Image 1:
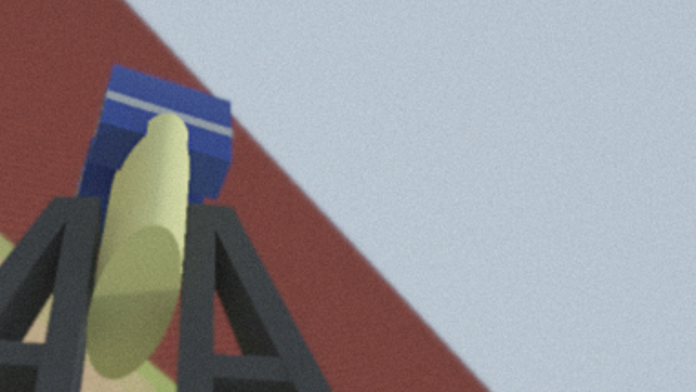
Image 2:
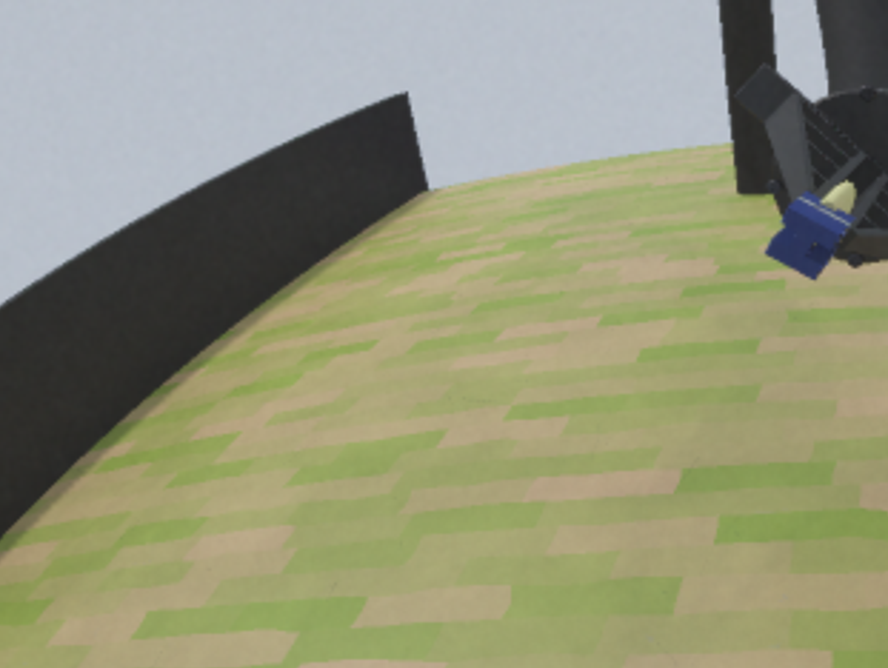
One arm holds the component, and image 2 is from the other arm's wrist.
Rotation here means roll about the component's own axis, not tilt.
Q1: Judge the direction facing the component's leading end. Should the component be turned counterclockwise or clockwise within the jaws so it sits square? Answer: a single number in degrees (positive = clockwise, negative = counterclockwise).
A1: 14.6
